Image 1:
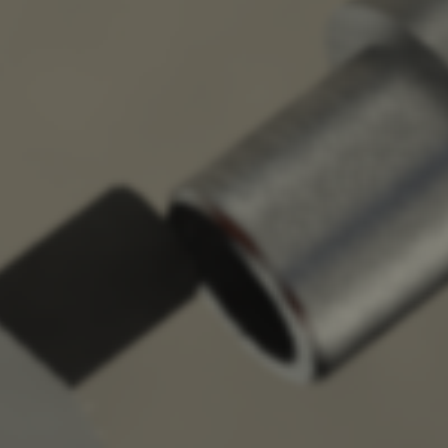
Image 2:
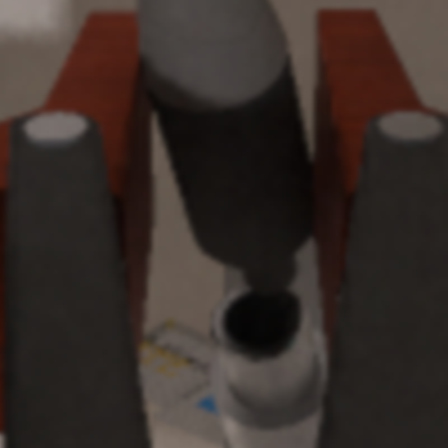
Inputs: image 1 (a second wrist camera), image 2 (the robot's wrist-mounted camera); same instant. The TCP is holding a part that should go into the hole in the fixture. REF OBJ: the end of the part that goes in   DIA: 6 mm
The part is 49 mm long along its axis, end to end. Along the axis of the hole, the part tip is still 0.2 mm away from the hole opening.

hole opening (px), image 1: [238, 292]
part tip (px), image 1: [158, 239]
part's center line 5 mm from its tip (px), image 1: [67, 306]
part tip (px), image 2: [270, 272]
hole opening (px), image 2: [258, 318]
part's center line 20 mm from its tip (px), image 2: [238, 149]
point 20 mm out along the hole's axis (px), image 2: [223, 197]
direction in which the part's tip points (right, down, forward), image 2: [0.17, 0.73, 0.66]
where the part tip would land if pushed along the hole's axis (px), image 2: [270, 273]
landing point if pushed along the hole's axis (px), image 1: [160, 237]

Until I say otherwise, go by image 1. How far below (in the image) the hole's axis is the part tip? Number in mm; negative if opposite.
-3.8

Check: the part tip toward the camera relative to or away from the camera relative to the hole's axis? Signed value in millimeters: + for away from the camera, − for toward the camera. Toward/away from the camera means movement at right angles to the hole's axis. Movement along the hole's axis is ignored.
4.3
